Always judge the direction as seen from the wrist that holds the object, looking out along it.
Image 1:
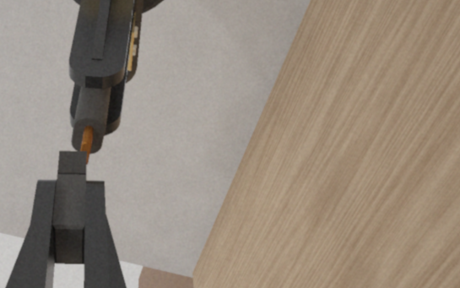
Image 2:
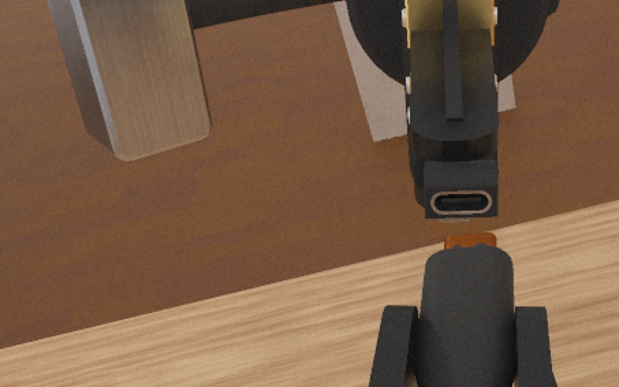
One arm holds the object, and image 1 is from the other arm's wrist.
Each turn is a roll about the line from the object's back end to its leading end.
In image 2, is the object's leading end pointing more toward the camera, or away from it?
away
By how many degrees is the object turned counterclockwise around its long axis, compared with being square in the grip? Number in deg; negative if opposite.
7
